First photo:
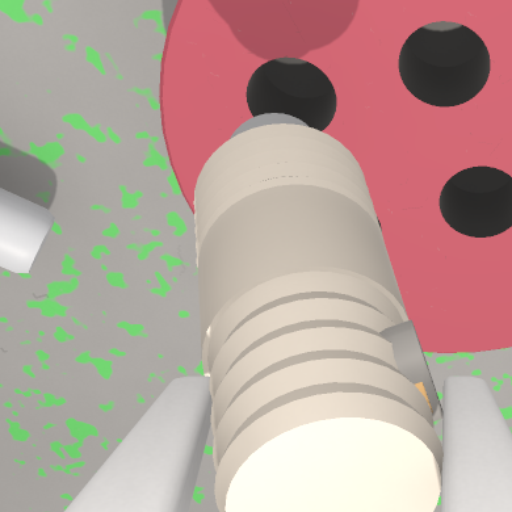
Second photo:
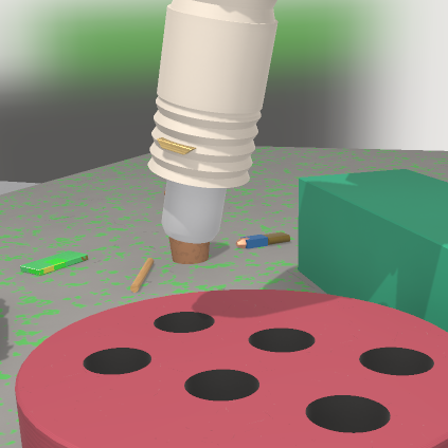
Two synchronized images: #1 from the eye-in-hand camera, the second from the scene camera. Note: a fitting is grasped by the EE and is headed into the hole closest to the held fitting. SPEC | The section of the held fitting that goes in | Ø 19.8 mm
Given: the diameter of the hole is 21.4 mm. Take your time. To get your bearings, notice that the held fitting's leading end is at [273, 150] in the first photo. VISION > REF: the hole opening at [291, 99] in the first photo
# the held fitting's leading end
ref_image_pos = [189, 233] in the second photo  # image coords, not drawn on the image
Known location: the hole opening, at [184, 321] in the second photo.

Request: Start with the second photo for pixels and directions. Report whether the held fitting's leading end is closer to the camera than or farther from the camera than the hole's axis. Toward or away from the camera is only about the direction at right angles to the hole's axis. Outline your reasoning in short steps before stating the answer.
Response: The second photo: leading end at [189, 233], hole at [184, 321]
The first photo: leading end at [273, 150], hole at [291, 99]
Let g be the gap along the axis, d the offset away from the second photo's camera, and s the offset to the right in the second photo
s ≈ 3.0 mm
In the second photo it looks 29.9 mm out along the axis: 0.94 g + 0.35 d = 29.9
In the first photo it looks -0.9 mm across the axis (right is positive): -0.91 d + 0.41 s = -0.9
Solving: g = 30.9 mm, d = 2.3 mm
Final answer: Farther
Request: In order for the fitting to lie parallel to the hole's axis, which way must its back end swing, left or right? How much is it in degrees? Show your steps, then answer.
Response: Leading end at [189, 233]
50 mm back along its center line: [212, 83]
If it were straight, that would be at [183, 79]
The difference has a component of 27.9 px right
At about 3.21 px/mm, that's 27.9 / 3.21 = 8.7 mm
Its back end leans asin(8.7 / 50) = 10° that way, so its leading end points left
Final answer: 10° left
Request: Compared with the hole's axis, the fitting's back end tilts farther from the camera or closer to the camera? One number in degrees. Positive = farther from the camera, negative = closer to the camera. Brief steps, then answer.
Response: If it were straight, the fitting would be seen about 76° from end-on
It's seen about 68° from end-on
Its back end leans 76 - 68 = 8° closer to the camera, so its leading end points farther from the camera
Final answer: -8
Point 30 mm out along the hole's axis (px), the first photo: [273, 163]
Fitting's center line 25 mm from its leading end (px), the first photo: [283, 209]
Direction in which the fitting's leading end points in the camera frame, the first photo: [-0.22, -0.57, 0.79]
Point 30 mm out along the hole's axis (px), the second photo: [180, 238]
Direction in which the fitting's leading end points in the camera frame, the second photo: [-0.12, 0.87, 0.47]
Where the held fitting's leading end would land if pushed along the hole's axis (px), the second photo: [192, 319]
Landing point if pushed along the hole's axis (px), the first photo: [291, 84]
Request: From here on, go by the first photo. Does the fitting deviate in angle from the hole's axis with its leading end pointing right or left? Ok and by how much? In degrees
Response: 12° left
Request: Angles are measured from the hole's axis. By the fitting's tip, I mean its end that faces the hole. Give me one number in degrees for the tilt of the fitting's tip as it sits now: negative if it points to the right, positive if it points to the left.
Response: +12°
